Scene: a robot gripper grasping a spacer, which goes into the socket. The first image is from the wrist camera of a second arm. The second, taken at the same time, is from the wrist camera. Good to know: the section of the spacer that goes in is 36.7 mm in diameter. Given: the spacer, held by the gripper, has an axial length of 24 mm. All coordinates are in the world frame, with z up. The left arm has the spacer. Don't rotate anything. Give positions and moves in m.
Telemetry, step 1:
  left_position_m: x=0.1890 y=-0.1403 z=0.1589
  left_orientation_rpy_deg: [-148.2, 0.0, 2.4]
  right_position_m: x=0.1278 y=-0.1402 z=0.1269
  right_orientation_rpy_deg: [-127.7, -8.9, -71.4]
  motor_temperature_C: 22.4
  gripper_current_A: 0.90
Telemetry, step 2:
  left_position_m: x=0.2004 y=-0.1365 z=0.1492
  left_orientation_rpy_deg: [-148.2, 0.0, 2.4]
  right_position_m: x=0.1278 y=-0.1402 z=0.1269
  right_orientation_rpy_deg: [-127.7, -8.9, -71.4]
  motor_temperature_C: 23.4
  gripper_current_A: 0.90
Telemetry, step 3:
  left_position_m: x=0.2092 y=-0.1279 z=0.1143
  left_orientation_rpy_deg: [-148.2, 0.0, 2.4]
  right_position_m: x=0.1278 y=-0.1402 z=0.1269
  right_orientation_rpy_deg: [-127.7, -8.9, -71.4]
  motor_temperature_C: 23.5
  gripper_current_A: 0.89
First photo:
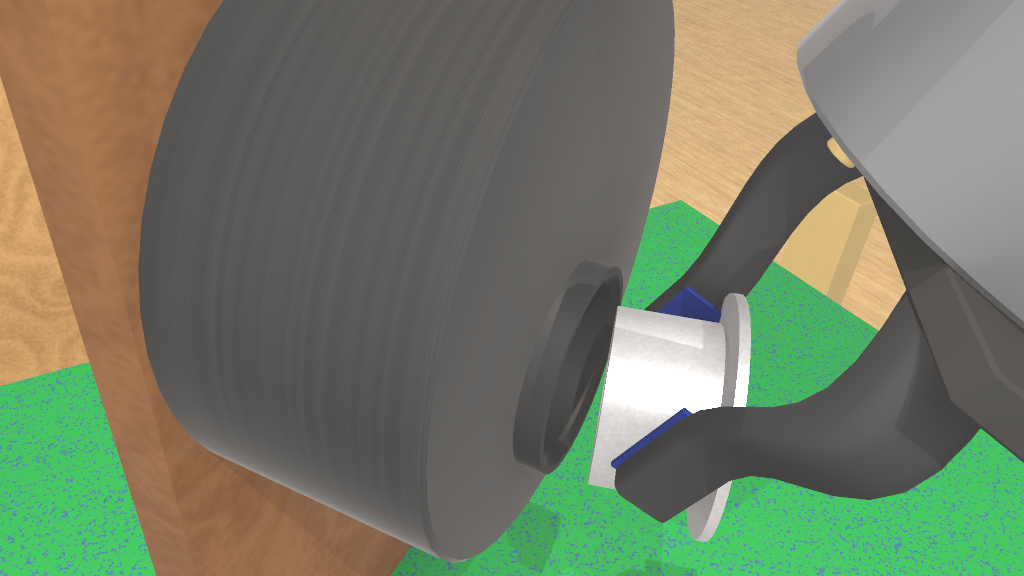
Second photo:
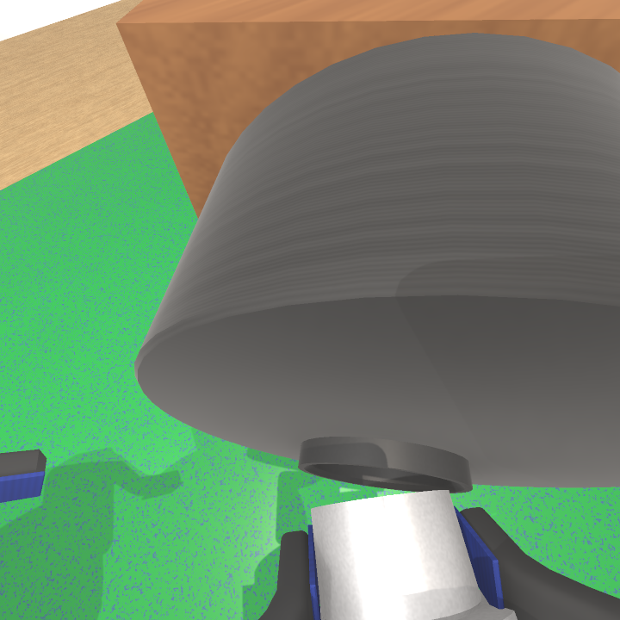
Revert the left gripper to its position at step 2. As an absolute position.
x=0.2004 y=-0.1365 z=0.1492

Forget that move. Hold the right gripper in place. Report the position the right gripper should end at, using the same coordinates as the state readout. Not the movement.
x=0.1278 y=-0.1402 z=0.1269
